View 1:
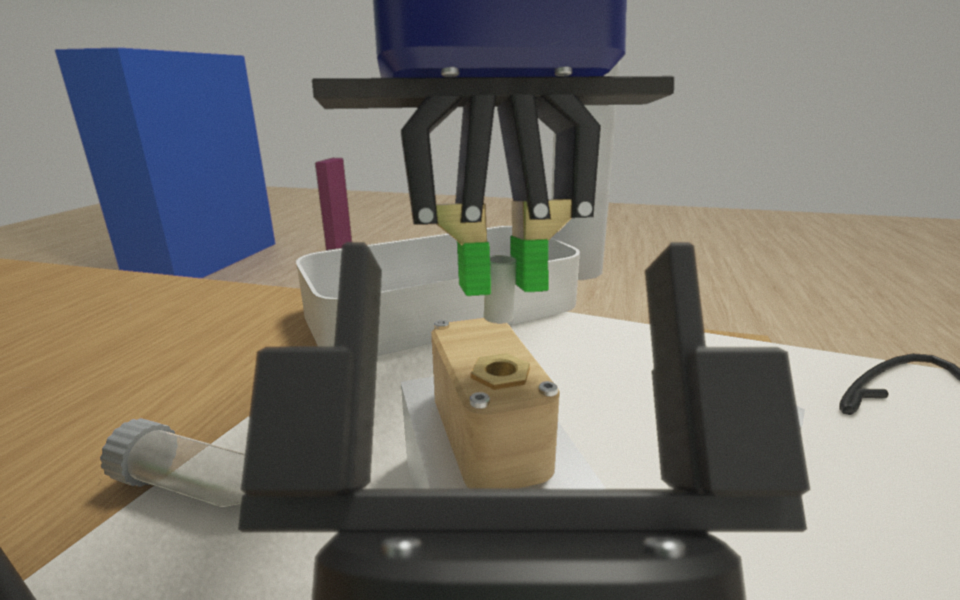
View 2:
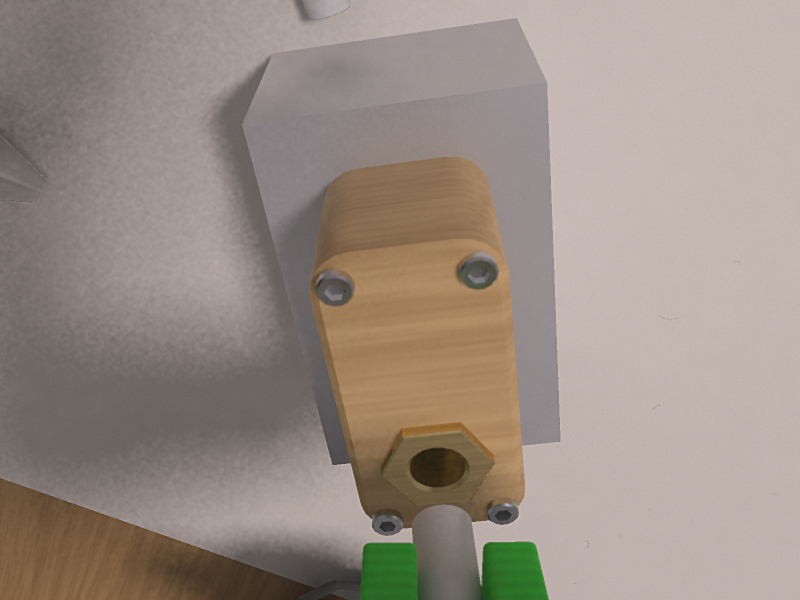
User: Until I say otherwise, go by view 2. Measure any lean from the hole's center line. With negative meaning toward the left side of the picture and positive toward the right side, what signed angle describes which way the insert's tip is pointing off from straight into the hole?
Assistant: -2°

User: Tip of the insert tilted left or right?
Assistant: Left

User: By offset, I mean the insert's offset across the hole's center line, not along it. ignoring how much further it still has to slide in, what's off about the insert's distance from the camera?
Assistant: it's too close
